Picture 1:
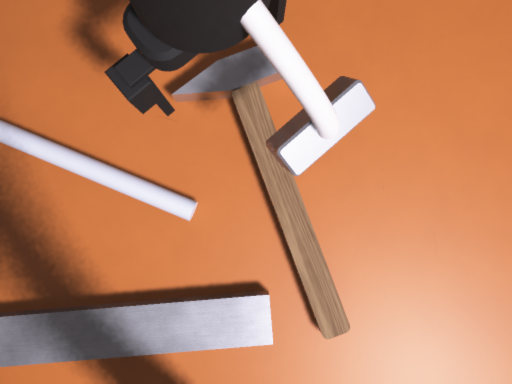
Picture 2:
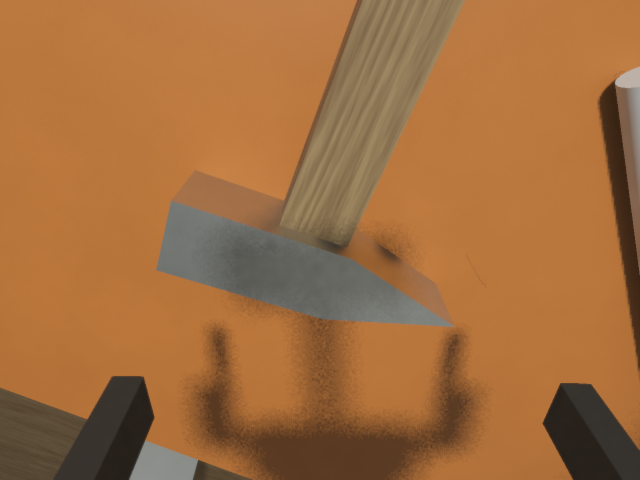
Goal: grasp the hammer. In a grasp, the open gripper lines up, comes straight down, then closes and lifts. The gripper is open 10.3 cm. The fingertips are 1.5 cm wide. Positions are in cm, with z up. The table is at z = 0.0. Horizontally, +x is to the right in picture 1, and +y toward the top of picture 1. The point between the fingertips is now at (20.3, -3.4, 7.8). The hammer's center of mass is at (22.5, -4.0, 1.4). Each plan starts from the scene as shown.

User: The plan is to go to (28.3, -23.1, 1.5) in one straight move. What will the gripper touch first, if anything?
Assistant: The solid steel bar

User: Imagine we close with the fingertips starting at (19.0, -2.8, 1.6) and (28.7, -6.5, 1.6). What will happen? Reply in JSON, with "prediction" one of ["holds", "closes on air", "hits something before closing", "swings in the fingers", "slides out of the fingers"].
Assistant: {"prediction": "hits something before closing"}
